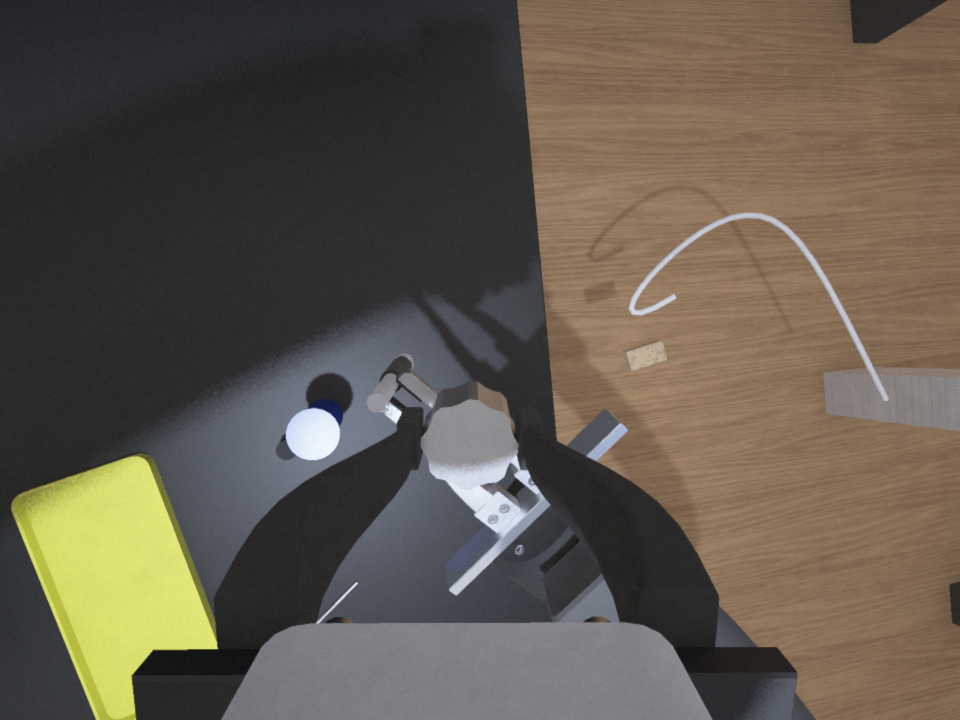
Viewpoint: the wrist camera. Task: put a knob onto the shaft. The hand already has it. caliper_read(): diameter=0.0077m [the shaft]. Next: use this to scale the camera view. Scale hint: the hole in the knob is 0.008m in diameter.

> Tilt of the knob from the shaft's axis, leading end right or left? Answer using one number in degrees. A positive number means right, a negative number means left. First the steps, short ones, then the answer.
Leading end at (469, 422)
20 mm back along its center line: (469, 444)
If it were straight, that would be at (469, 439)
The difference has a component of 1.4 px right
At about 2.85 px/mm, that's 1.4 / 2.85 = 0.5 mm
Its back end leans asin(0.5 / 20) = 1° that way, so its leading end points left
Final answer: -1
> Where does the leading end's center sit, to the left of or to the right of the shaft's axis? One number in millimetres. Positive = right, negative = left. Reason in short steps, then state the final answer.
Leading end at (469, 422), shaft at (376, 403)
Gap along the axis ≈ 2.5 mm
Pushed straight on, it lands at (469, 421)
Its miss has a component of 94.2 px right
Scale that way ≈ 2.58 px/mm
Offset = 94.2 / 2.58 = 36.5 mm
Final answer: 36.5
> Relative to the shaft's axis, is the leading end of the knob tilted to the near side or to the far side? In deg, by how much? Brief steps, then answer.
Leading end at (469, 422)
20 mm back along its center line: (469, 444)
If it were straight, that would be at (469, 439)
The difference has a component of 4.5 px to the far side
At about 2.76 px/mm, that's 4.5 / 2.76 = 1.6 mm
Its back end leans asin(1.6 / 20) = 5° that way, so its leading end points to the near side
Final answer: Near side, 5 degrees
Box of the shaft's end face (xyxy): [366, 393, 386, 412]
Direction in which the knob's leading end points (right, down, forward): [-0.01, -0.26, 0.97]
